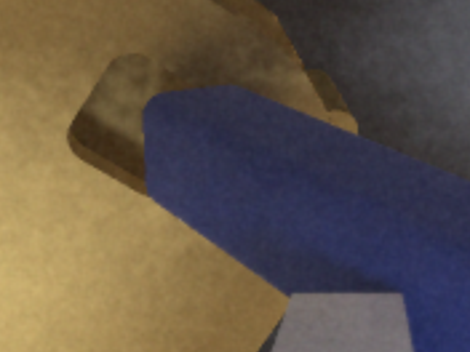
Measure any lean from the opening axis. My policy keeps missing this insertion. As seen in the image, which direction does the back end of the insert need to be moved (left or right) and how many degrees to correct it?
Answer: Left, 21 degrees
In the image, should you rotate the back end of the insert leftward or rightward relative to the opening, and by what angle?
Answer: Leftward, 21°
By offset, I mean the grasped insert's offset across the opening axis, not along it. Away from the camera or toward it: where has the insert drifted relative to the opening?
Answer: Away from it
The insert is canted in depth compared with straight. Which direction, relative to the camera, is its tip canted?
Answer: Away from the camera
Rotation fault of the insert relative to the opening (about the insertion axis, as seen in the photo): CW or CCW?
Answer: CCW
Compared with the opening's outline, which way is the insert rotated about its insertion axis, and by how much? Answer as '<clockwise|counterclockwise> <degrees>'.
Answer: counterclockwise 34
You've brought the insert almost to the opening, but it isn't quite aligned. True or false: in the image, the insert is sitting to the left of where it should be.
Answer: False
